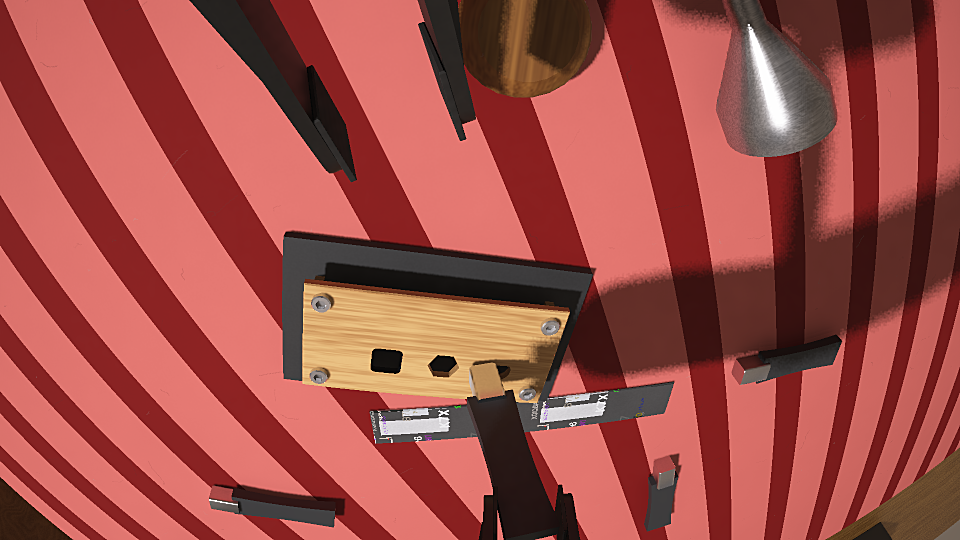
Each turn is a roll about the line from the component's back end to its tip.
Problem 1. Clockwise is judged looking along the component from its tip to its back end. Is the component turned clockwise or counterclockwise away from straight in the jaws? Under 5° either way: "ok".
ok
